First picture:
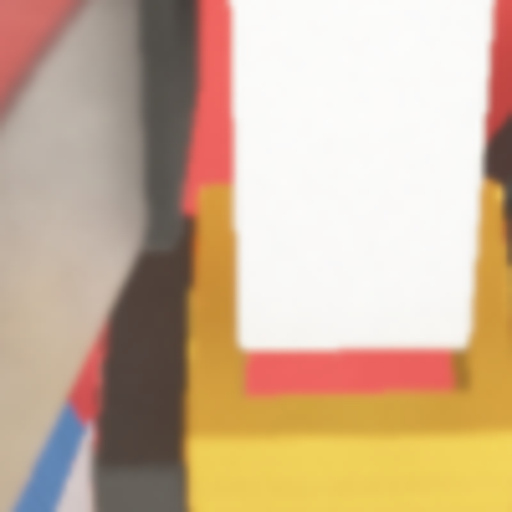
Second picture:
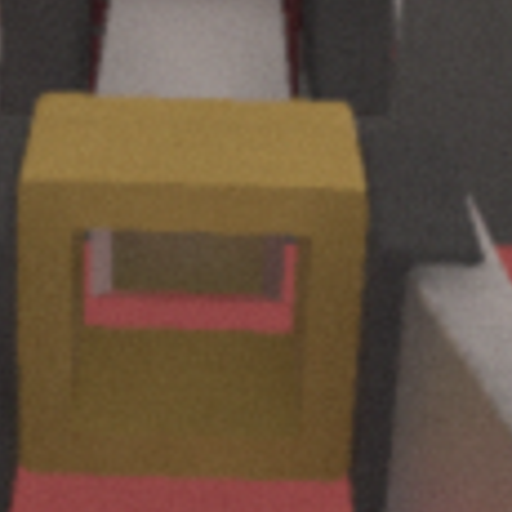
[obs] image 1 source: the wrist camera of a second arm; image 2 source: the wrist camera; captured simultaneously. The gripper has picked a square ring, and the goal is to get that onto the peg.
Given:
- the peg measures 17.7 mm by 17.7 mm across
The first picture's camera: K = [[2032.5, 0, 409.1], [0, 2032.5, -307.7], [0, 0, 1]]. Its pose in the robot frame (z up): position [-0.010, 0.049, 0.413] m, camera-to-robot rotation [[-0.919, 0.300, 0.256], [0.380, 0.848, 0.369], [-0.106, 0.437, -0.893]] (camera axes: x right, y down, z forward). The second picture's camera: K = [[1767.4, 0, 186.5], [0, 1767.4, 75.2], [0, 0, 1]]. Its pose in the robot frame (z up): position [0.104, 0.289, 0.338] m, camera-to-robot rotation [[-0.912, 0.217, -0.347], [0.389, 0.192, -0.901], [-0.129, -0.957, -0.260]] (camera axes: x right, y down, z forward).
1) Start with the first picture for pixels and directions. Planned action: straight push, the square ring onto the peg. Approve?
Yes. It's lined up and straight, so push it straight on.
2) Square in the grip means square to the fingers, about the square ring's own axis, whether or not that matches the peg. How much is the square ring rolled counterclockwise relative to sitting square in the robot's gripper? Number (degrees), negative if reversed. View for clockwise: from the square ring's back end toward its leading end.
0
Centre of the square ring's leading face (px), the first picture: (352, 300)
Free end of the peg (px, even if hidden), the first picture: (351, 274)
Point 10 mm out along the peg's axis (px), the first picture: (349, 353)
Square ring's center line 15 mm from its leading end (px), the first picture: (351, 414)
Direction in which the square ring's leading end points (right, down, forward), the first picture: [0.03, -0.83, -0.55]
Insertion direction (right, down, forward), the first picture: [0.03, -0.83, -0.55]
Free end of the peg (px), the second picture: (188, 225)
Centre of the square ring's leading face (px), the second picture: (190, 236)
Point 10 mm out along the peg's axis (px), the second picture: (186, 280)
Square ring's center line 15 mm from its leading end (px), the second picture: (188, 325)
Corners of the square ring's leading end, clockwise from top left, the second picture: (36, 91), (352, 101), (333, 372), (38, 363)
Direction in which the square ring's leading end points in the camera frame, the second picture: [0.01, -0.39, 0.92]
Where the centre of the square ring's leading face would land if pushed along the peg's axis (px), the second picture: (190, 222)
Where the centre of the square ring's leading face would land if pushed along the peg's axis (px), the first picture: (353, 278)
